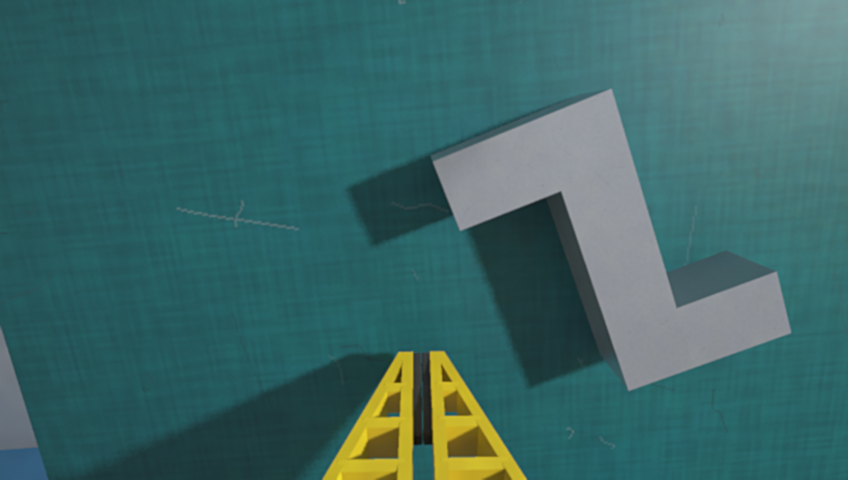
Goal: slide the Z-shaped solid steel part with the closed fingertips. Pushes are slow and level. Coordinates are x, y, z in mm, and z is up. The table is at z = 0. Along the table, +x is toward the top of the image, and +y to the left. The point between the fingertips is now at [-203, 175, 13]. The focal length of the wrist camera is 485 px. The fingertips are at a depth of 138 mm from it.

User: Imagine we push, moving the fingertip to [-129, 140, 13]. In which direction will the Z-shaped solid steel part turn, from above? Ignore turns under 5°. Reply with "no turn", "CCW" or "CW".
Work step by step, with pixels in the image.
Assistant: The push goes from [421, 357] to [561, 84].
In the image, it goes mostly up.
The center of mass is at [605, 241].
The push's line passes left of the center of mass.
Pushing up, left of the center of mass, turns it clockwise.
Answer: CW
